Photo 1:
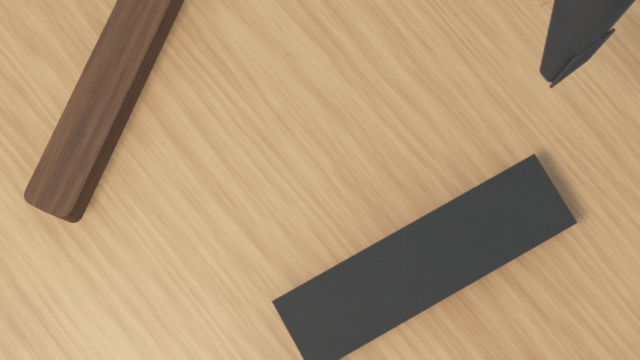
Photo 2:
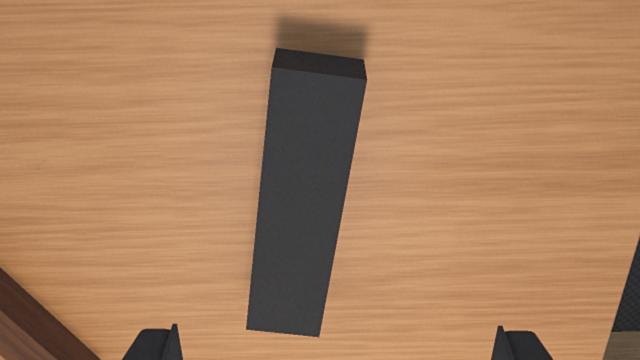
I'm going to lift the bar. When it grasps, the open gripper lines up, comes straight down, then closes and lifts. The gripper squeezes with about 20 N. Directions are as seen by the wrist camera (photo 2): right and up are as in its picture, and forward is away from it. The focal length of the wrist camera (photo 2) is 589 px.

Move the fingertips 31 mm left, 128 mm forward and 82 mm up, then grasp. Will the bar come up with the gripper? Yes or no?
No
